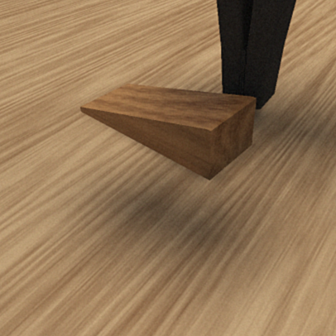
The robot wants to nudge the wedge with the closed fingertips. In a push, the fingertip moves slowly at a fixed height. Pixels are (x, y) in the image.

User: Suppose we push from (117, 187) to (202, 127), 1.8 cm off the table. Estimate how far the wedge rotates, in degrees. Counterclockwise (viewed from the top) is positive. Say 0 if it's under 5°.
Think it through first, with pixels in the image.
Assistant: In the image, it goes mostly right.
The center of mass is at (179, 120). Projected to the push's height, it's at (178, 104).
The push's line passes below the center of mass.
Pushing right, below the center of mass, turns it counterclockwise.
Answer: 20
